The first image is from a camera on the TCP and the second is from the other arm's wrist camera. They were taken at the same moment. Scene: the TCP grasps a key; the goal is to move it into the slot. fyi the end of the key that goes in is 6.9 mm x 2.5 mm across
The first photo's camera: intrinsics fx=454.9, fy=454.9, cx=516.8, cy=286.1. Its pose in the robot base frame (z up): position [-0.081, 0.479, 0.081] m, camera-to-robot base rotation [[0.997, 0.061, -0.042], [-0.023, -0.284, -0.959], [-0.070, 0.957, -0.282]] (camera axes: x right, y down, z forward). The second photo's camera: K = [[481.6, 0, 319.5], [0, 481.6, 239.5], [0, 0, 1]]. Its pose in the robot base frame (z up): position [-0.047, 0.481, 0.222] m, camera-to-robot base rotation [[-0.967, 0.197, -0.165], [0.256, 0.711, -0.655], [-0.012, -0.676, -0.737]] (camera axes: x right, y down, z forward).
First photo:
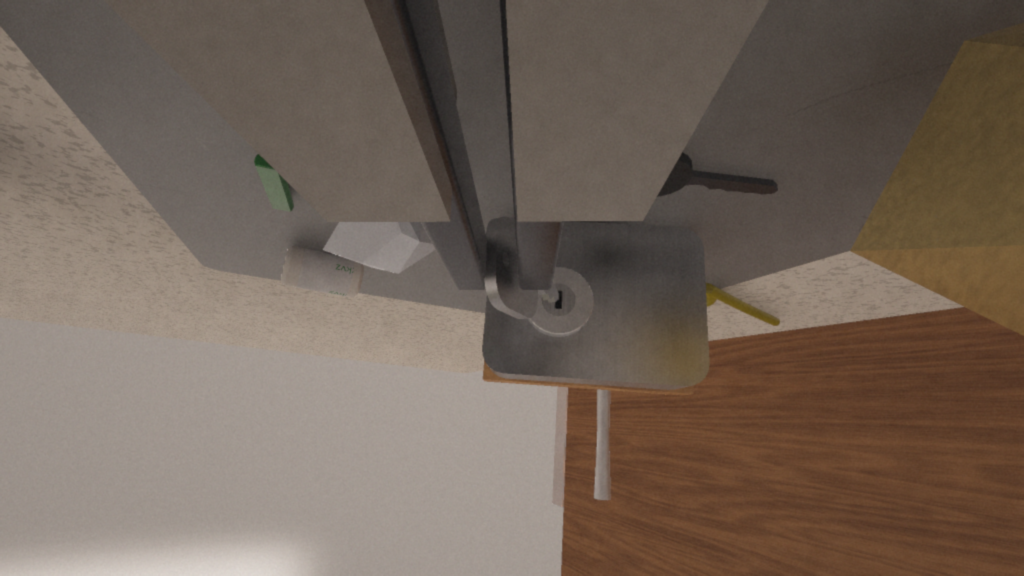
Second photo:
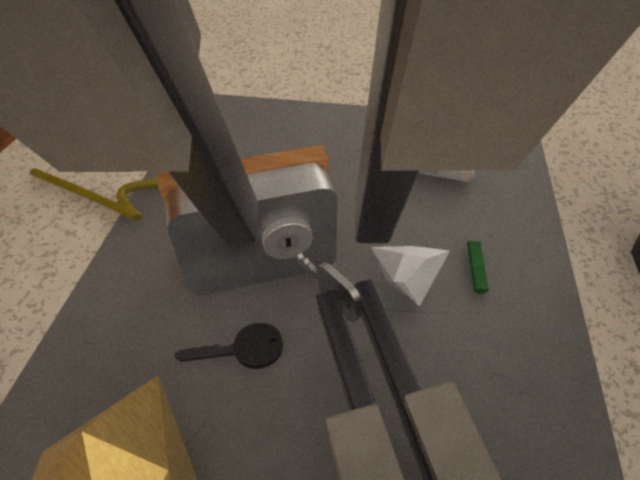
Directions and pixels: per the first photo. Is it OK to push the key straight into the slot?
No. Tilt the key's rear end 26 deg right, pivoting on its tip. Turn it 4 deg clockwise, as seen from its rear end. Shift the key 2 mm right and 2 mm up in the image. Then guide it straight in.
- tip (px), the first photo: (555, 296)
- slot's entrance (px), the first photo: (558, 299)
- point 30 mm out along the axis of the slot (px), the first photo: (564, 275)
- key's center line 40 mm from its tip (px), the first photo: (500, 260)
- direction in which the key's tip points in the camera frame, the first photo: [0.45, 0.27, 0.85]
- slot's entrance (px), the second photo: (288, 242)
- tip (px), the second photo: (296, 254)
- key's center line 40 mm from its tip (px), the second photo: (350, 303)
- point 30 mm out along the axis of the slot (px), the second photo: (301, 286)
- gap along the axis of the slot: 11 mm
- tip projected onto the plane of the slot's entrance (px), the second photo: (291, 239)
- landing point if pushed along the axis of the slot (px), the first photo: (553, 304)
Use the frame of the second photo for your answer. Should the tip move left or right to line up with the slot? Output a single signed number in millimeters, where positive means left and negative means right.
2
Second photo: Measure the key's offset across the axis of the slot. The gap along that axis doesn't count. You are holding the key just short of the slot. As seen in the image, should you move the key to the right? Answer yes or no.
No
